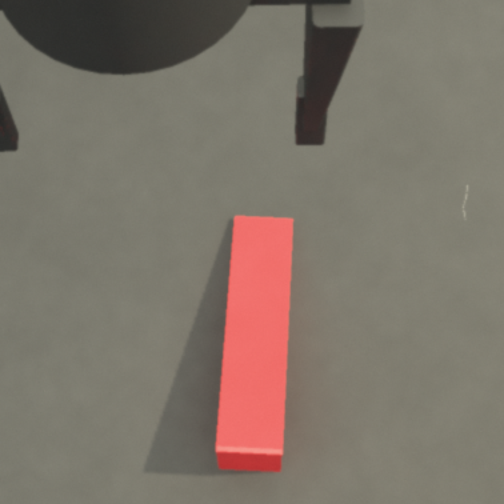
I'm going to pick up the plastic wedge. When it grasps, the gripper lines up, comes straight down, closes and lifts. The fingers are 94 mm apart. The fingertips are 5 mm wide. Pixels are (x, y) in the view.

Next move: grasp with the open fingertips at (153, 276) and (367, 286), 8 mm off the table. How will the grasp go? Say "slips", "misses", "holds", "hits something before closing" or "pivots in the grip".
holds
